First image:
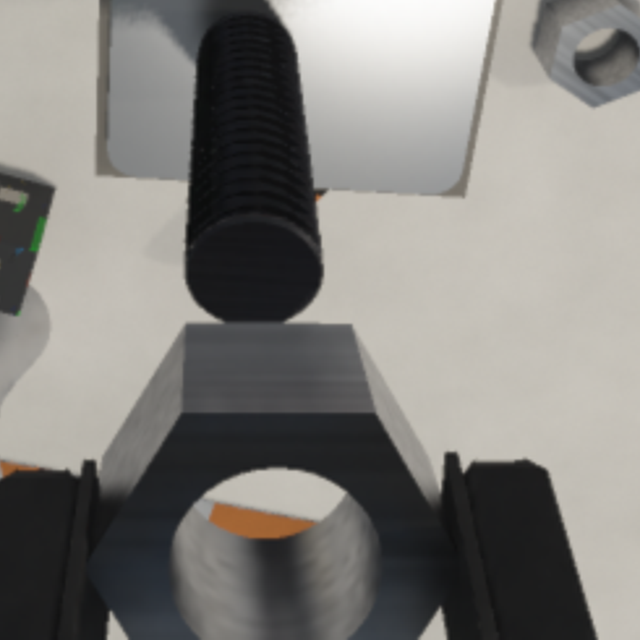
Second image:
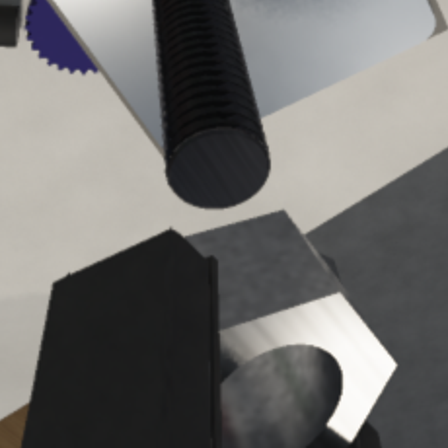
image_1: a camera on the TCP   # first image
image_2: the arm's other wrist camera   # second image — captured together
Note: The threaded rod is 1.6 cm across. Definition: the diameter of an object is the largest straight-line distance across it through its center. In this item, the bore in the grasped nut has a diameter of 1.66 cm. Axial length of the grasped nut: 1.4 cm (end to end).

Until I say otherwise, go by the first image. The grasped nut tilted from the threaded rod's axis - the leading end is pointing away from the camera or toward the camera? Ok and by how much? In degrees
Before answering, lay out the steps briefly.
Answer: Leading end at (265, 454)
10 mm back along its center line: (272, 534)
If it were straight, that would be at (269, 560)
The difference has a component of 22.1 px toward the camera
At about 8.61 px/mm, that's 22.1 / 8.61 = 2.6 mm
Its rear end leans asin(2.6 / 10) = 15° that way, so its leading end points away from the camera
So: away, 15 degrees
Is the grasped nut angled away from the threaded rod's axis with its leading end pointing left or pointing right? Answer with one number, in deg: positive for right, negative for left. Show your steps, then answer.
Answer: Leading end at (265, 454)
10 mm back along its center line: (272, 534)
If it were straight, that would be at (269, 560)
The difference has a component of 3.7 px right
At about 12.34 px/mm, that's 3.7 / 12.34 = 0.3 mm
Its rear end leans asin(0.3 / 10) = 2° that way, so its leading end points left
So: -2
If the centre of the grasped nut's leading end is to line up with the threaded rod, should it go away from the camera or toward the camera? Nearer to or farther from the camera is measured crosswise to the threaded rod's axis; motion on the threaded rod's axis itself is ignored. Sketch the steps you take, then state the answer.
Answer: The first image: leading end at (265, 454), threaded rod at (254, 275)
The second image: leading end at (227, 309), threaded rod at (219, 172)
Let g be the gap along the axis, d the offset away from the first image's camera, and s the offset to the right in the first image
s ≈ 0.6 mm
In the first image it looks 15.4 mm out along the axis: 0.65 g + 0.76 d = 15.4
In the second image it looks -1.8 mm across the axis (right is positive): -0.9 d + 0.43 s = -1.8
Solving: g = 21.0 mm, d = 2.3 mm
So: toward
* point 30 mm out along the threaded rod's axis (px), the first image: (262, 531)
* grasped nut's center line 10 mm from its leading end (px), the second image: (260, 379)
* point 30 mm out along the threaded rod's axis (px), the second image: (253, 372)
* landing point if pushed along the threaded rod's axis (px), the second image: (208, 182)
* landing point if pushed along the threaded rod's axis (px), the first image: (259, 292)
